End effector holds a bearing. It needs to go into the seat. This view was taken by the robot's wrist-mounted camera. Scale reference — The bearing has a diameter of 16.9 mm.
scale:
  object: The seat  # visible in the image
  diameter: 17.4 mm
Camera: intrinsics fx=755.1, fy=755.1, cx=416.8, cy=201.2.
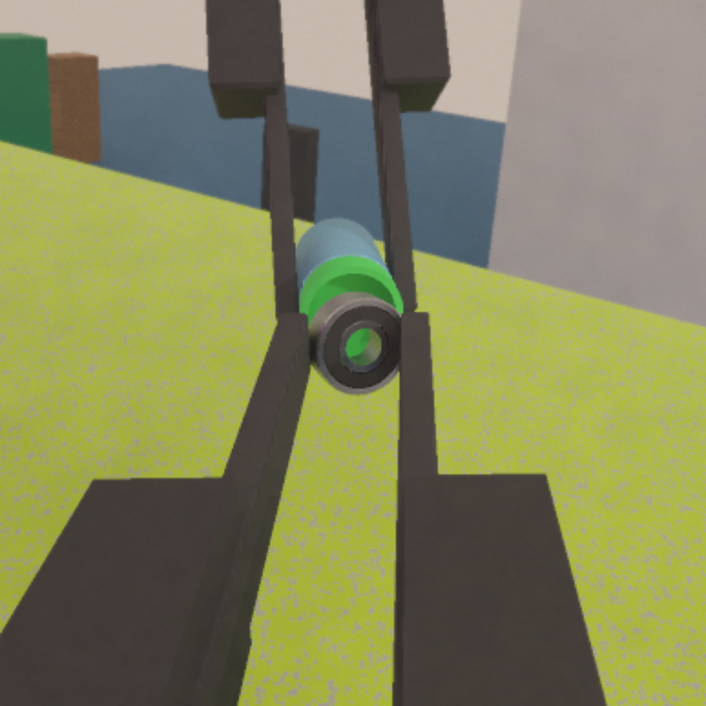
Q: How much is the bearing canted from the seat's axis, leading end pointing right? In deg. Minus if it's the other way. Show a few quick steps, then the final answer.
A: Leading end at (352, 338)
10 mm back along its center line: (372, 353)
If it were straight, that would be at (358, 362)
The difference has a component of 15.7 px right
At about 6.1 px/mm, that's 15.7 / 6.1 = 2.6 mm
Its back end leans asin(2.6 / 10) = 15° that way, so its leading end points left
Answer: -15
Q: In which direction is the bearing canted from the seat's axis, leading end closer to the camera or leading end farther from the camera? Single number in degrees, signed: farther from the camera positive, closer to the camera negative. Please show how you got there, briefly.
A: Leading end at (352, 338)
10 mm back along its center line: (372, 353)
If it were straight, that would be at (358, 362)
The difference has a component of 3.7 px closer to the camera
At about 5.56 px/mm, that's 3.7 / 5.56 = 0.7 mm
Its back end leans asin(0.7 / 10) = 4° that way, so its leading end points farther from the camera
Answer: +4
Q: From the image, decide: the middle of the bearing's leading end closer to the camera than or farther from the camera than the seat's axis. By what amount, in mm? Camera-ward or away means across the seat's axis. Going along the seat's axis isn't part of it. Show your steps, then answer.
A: Leading end at (352, 338), seat at (352, 315)
Gap along the axis ≈ 14.2 mm
Pushed straight in, it lands at (344, 309)
Its miss has a component of 7.6 px closer to the camera
Scale that way ≈ 4.77 px/mm
Offset = 7.6 / 4.77 = 1.6 mm
Answer: Closer, 1.6 mm
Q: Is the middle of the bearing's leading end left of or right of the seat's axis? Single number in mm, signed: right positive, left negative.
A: -1.2
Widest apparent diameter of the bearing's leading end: 97 px
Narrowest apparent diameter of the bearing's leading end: 86 px
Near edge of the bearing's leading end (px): (339, 294)
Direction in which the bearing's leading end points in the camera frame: [-0.41, -0.08, 0.91]
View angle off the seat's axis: 22 deg
